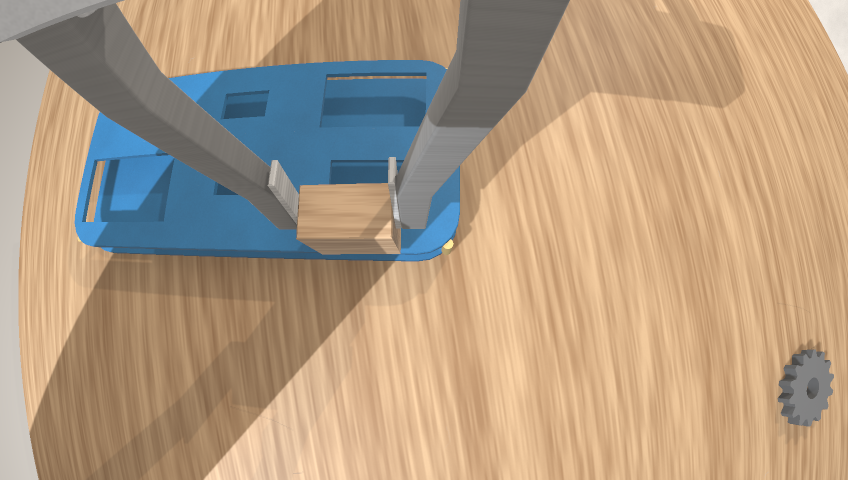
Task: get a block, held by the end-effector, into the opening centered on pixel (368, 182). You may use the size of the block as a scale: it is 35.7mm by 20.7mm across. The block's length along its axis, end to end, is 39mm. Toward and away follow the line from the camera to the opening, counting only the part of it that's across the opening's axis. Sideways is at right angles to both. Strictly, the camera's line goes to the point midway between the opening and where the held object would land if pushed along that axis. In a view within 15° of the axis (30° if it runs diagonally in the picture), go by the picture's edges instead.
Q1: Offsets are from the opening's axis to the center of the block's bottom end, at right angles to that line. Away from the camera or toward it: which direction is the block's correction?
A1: Away from the camera.

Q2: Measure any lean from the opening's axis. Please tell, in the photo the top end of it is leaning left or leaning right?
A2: left

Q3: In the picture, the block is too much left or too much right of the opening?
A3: Too much left
